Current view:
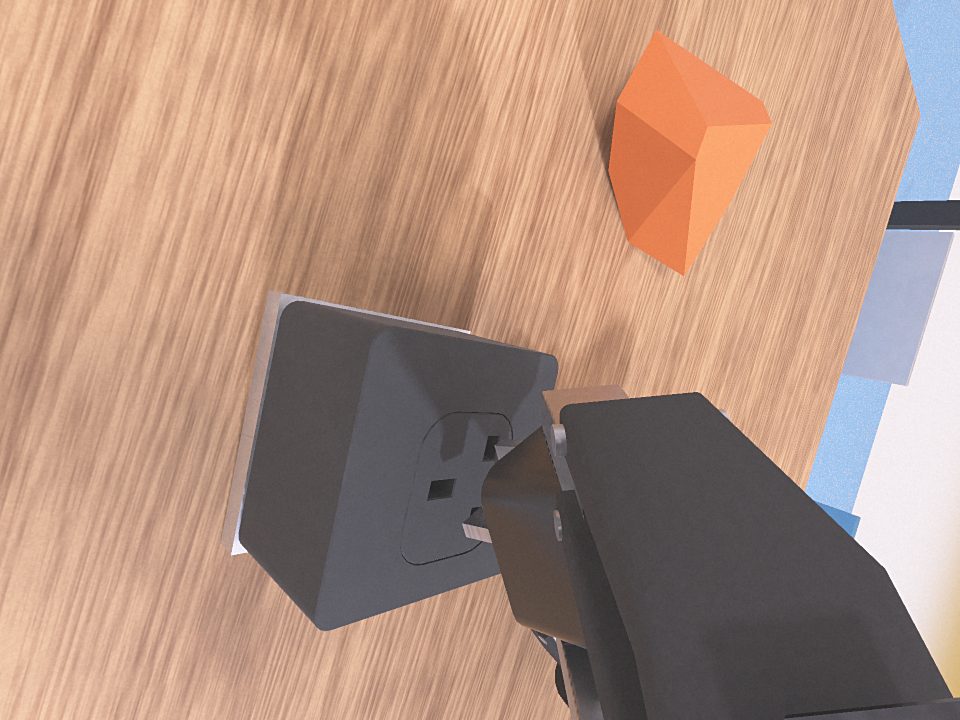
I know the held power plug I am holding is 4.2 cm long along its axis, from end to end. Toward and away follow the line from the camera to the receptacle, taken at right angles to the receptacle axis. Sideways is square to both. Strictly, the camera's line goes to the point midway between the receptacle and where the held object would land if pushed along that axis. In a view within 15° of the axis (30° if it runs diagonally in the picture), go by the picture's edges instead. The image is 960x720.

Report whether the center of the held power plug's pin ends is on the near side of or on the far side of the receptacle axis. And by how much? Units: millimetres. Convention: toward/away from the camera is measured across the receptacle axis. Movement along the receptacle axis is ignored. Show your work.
Leading end at (489, 505), receptacle at (461, 486)
Gap along the axis ≈ 11.1 mm
Pushed straight in, it lands at (461, 490)
Its miss has a component of 1.4 px to the far side
Scale that way ≈ 2.2 px/mm
Offset = 1.4 / 2.2 = 0.6 mm
=> 0.6 mm to the far side

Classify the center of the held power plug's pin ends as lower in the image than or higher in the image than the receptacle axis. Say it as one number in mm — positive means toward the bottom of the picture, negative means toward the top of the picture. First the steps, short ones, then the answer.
Leading end at (489, 505), receptacle at (461, 486)
Gap along the axis ≈ 11.1 mm
Pushed straight in, it lands at (461, 490)
Its miss has a component of 3.1 px toward the bottom of the picture
Scale that way ≈ 3.62 px/mm
Offset = 3.1 / 3.62 = 0.9 mm
=> 0.9

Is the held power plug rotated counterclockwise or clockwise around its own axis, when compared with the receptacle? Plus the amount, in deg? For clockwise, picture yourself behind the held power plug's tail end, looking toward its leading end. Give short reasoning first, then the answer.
Across its leading end, its midline runs from (476, 458) to (502, 550)
Matched to the receptacle, that would run from (491, 452) to (488, 559)
So it's rolled about 25° counterclockwise
=> 25 degrees counterclockwise

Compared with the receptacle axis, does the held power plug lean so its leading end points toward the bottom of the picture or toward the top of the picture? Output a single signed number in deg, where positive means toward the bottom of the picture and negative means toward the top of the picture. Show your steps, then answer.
Leading end at (489, 505)
10 mm back along its center line: (519, 510)
If it were straight, that would be at (518, 521)
The difference has a component of 9.5 px toward the top of the picture
At about 4.0 px/mm, that's 9.5 / 4.0 = 2.4 mm
Its tail end leans asin(2.4 / 10) = 14° that way, so its leading end points toward the bottom of the picture
=> 14

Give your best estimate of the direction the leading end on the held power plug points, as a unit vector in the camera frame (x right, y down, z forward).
[-0.75, 0.05, 0.66]

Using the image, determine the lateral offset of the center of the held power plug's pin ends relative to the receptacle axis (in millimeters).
1.1
